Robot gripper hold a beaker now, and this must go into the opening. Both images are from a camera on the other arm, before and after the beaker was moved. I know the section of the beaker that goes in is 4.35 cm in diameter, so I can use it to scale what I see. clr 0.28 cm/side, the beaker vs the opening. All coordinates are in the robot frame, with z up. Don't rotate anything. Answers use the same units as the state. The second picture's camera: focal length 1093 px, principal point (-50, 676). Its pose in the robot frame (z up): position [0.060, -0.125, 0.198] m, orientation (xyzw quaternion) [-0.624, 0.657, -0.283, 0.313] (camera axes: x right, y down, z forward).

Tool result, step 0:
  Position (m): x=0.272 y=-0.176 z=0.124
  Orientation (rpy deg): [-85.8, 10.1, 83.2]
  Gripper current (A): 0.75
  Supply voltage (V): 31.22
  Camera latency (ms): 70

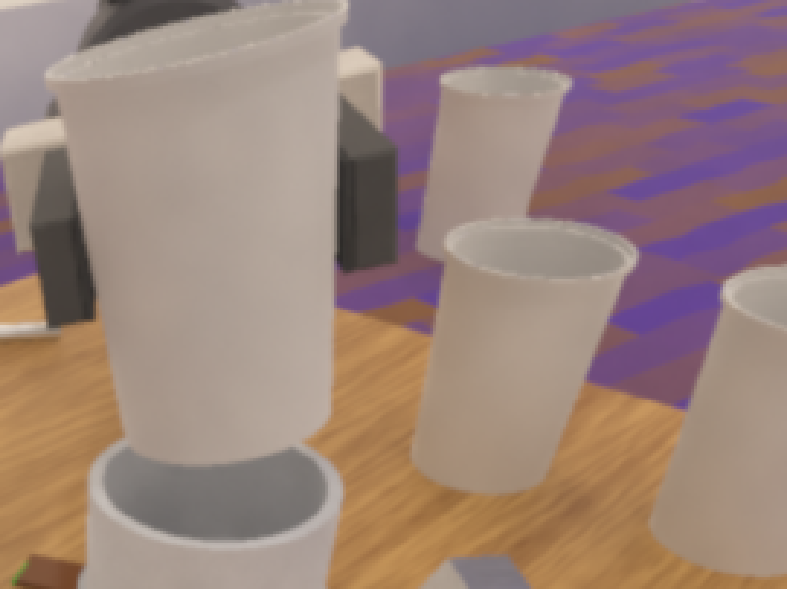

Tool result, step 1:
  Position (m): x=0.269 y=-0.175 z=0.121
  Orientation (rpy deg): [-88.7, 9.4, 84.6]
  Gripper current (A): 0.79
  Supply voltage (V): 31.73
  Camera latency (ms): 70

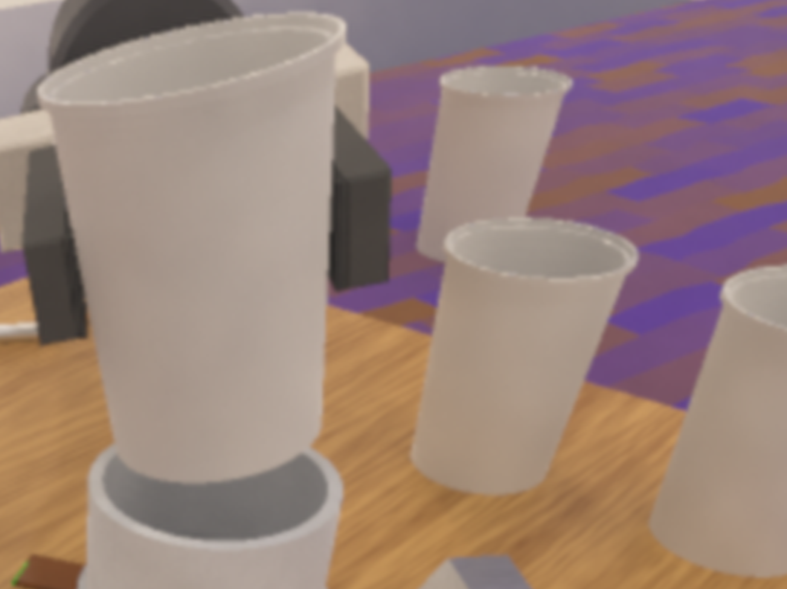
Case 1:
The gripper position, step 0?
x=0.272 y=-0.176 z=0.124
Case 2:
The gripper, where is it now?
x=0.269 y=-0.175 z=0.121
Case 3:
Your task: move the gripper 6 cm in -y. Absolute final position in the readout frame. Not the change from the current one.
x=0.269 y=-0.235 z=0.121
